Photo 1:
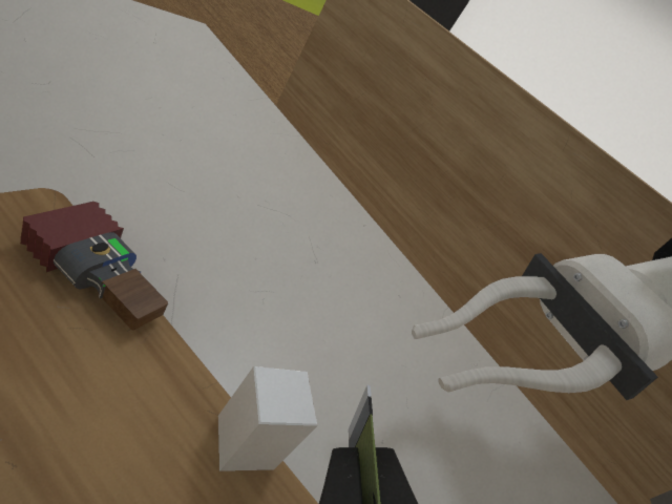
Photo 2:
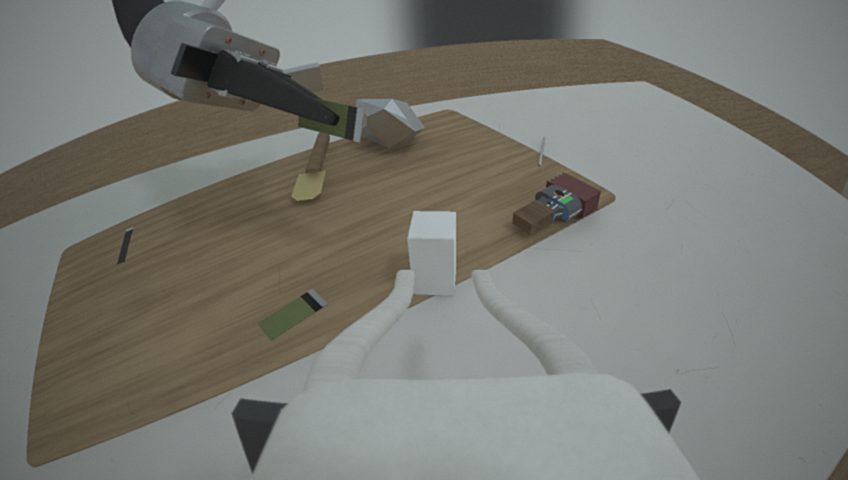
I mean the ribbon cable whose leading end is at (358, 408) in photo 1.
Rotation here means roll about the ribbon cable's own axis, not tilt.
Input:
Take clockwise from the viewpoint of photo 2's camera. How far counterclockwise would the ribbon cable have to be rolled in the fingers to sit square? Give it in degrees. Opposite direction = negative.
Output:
-15.0
